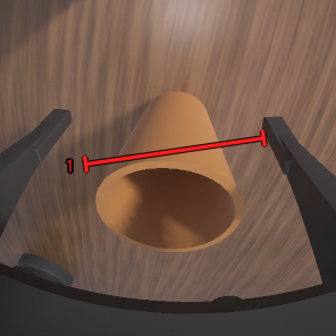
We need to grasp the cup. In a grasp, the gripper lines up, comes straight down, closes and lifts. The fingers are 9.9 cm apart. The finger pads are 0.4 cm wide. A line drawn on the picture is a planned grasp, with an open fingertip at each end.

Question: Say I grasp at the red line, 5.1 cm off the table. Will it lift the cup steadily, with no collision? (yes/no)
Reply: yes
